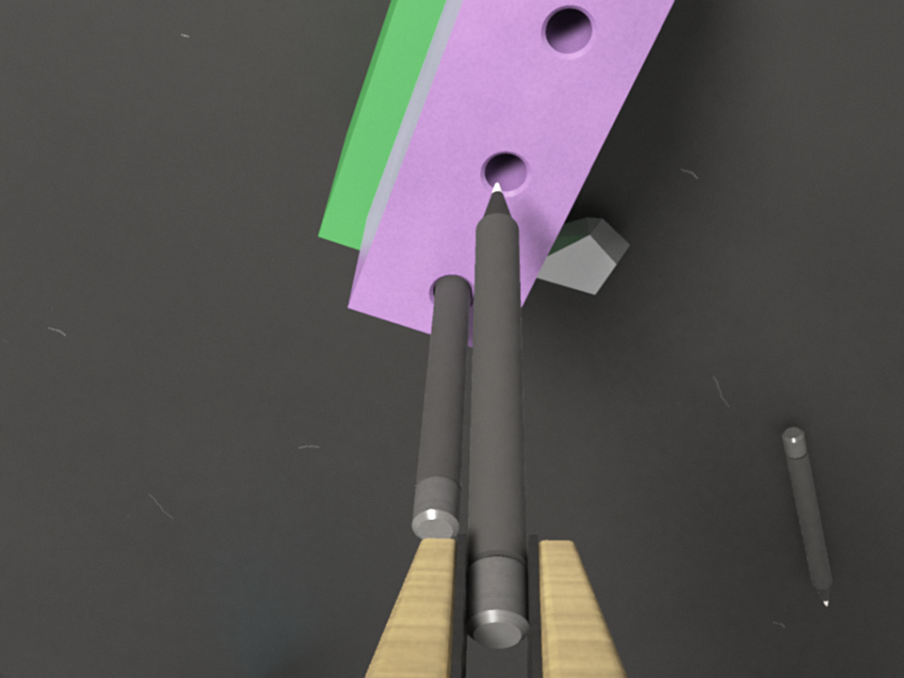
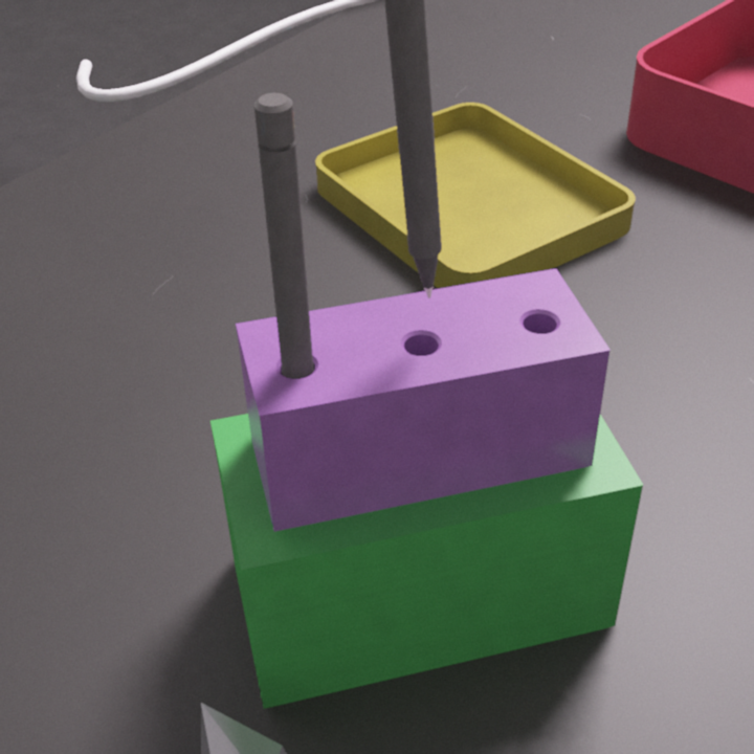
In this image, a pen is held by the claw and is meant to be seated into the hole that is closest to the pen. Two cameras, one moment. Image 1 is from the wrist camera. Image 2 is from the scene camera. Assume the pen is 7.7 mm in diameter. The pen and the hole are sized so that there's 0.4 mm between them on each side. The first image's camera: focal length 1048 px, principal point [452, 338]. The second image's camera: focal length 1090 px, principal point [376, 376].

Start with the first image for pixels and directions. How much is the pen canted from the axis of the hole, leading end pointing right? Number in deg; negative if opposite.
0

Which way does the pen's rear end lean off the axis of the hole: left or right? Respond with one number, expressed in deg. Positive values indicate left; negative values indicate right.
0

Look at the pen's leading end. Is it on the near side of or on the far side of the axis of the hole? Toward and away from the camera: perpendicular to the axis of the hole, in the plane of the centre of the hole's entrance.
near side

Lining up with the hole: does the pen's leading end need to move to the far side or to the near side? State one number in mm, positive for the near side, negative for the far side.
-3.6

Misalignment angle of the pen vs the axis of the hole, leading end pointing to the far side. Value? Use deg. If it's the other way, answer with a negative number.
-6
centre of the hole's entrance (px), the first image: [505, 174]
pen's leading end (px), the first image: [497, 184]
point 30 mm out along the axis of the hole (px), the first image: [505, 254]
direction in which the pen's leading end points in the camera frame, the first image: [0.03, -0.67, 0.74]
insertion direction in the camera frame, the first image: [0.04, -0.59, 0.80]
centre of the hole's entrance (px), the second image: [421, 342]
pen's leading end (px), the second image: [429, 297]
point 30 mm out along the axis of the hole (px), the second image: [421, 239]
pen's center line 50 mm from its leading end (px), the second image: [414, 114]
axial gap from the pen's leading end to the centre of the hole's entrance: 11.2 mm
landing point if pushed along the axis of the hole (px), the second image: [428, 333]
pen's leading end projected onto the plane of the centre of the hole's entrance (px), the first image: [497, 157]
